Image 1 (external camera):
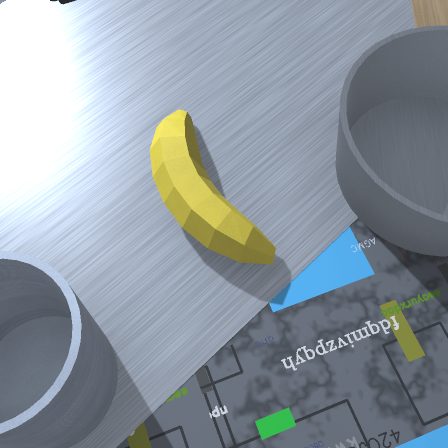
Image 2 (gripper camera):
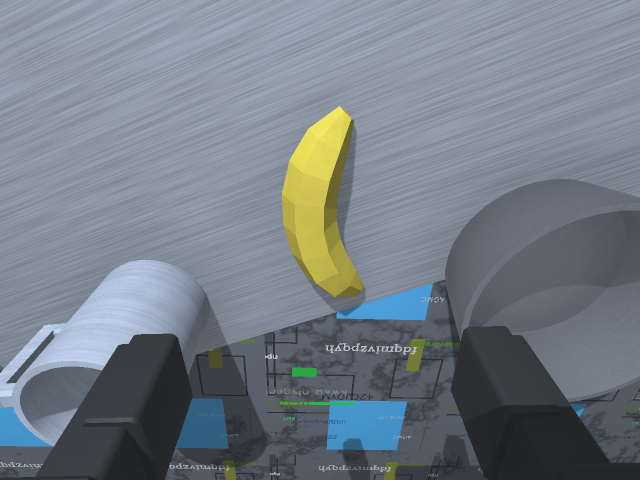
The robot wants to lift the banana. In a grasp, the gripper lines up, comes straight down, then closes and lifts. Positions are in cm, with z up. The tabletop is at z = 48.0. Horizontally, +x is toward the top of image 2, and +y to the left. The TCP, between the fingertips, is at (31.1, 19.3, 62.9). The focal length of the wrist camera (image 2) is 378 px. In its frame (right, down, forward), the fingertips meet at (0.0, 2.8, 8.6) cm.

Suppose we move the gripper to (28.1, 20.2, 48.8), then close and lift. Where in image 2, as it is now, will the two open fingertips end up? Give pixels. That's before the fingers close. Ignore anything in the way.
(251, 219) and (354, 217)

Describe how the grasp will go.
It's held firmly, and lifts cleanly.

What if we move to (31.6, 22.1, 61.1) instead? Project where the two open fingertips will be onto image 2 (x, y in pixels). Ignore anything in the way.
(96, 301) and (330, 296)

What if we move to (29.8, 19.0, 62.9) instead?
(209, 405) and (460, 399)

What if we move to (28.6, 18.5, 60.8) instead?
(248, 373) and (446, 369)
